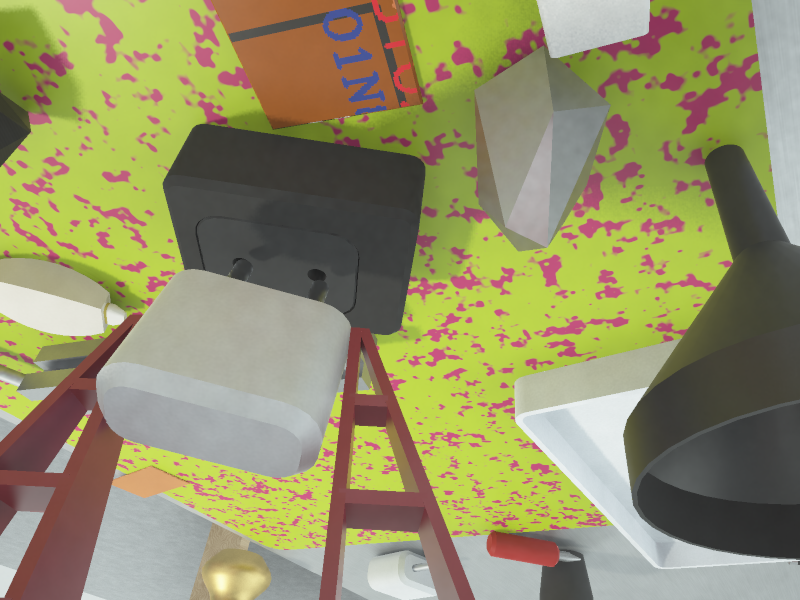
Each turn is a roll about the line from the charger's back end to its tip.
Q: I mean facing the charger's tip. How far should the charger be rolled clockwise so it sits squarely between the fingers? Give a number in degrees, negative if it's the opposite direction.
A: 10
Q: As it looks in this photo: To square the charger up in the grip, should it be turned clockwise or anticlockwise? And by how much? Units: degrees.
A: 10 deg anticlockwise
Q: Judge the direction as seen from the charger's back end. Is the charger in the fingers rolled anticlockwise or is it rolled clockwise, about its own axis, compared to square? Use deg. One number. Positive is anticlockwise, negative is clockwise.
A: -10
